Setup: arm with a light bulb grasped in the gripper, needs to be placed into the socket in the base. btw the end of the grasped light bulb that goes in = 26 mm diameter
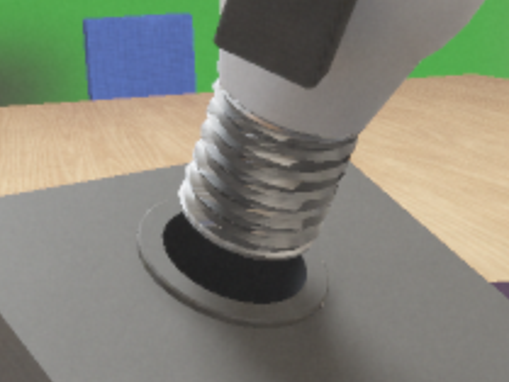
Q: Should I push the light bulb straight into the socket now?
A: Yes. It's lined up and straight, so push it straight in.
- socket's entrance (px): (235, 253)
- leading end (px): (247, 217)
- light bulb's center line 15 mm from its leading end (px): (274, 147)
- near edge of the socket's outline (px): (219, 295)
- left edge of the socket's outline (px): (165, 226)
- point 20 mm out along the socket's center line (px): (270, 162)
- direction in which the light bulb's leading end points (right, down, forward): [-0.27, 0.74, 0.61]
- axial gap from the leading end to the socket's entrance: 8 mm
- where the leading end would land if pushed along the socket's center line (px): (233, 252)
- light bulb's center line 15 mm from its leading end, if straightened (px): (274, 146)
